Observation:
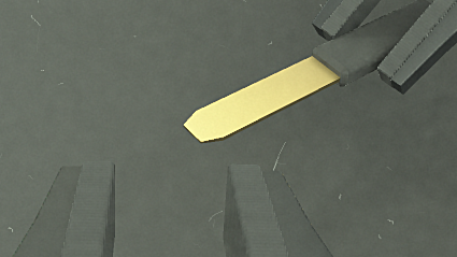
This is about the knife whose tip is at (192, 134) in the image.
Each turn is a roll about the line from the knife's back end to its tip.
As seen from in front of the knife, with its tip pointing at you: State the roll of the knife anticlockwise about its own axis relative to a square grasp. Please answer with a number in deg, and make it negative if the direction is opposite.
6
